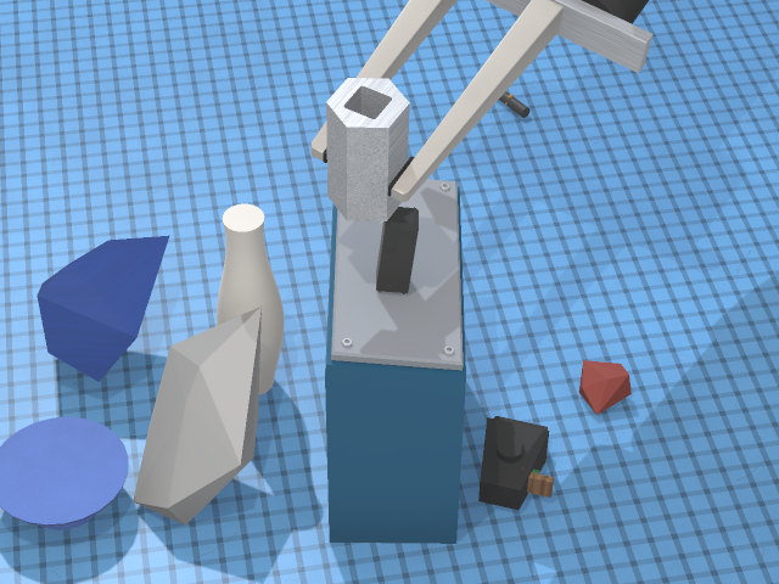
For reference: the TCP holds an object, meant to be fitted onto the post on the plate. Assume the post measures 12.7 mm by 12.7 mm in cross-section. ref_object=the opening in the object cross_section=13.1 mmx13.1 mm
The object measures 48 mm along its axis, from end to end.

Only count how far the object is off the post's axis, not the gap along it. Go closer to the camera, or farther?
Farther.
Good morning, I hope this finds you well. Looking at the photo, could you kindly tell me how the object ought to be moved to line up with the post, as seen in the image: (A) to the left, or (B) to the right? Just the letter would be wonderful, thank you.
B
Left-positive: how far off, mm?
14.1 mm
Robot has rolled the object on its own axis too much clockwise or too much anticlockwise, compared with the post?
clockwise
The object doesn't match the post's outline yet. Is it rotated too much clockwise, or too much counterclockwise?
It's rotated too much clockwise.
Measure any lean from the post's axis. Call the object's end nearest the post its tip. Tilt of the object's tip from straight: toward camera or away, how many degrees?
Away, 5°
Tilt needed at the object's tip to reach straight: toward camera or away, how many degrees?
Toward, 5°
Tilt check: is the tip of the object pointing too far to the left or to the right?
right
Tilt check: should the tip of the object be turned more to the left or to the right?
left
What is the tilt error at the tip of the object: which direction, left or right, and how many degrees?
Right, 5°
